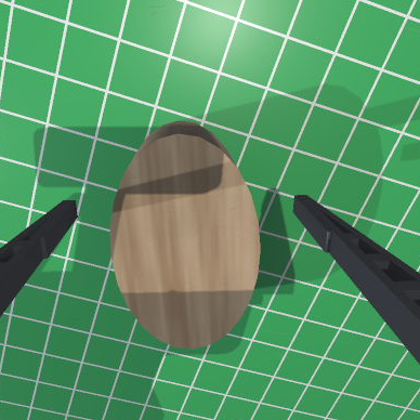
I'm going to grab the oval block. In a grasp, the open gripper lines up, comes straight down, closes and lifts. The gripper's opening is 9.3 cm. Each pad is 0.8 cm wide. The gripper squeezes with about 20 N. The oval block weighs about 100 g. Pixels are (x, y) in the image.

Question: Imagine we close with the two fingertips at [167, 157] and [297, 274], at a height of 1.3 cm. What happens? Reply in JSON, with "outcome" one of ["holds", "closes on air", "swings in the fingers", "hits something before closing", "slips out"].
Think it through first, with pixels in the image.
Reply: Way in: a finger hits the oval block at [171, 163].
Answer: {"outcome": "hits something before closing"}
